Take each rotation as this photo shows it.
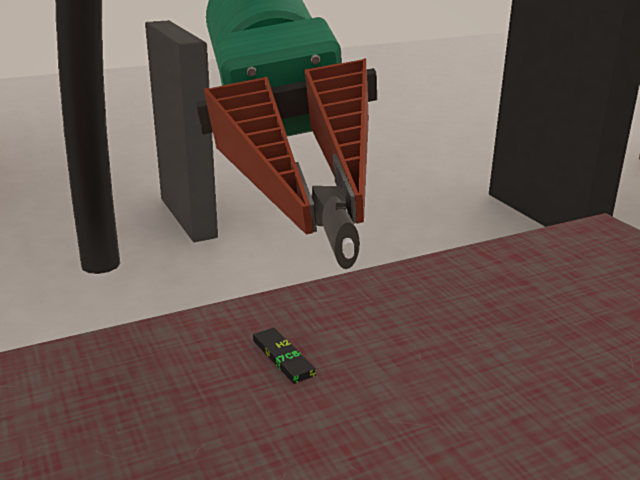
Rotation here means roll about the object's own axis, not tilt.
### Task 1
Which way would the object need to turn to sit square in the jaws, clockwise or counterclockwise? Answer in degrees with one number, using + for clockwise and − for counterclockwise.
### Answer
-13
